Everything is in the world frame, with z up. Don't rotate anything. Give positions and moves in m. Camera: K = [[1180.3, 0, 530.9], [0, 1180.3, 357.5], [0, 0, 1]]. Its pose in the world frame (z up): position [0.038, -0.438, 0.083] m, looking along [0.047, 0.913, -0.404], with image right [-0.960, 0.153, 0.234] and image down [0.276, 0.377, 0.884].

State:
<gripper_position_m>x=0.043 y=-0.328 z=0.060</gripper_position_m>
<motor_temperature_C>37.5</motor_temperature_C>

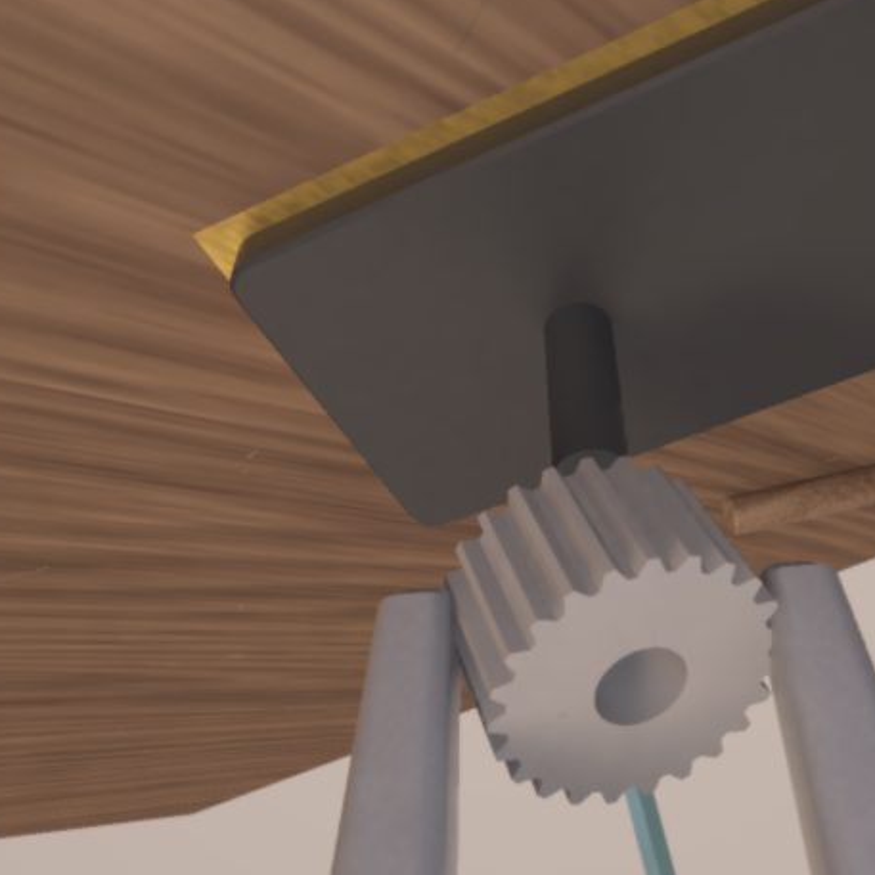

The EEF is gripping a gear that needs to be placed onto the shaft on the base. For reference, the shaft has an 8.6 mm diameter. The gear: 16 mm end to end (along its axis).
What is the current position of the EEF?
x=0.043 y=-0.328 z=0.060
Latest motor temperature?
37.5 C
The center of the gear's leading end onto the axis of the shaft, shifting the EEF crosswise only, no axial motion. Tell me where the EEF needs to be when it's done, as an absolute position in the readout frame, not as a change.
x=0.041 y=-0.327 z=0.061
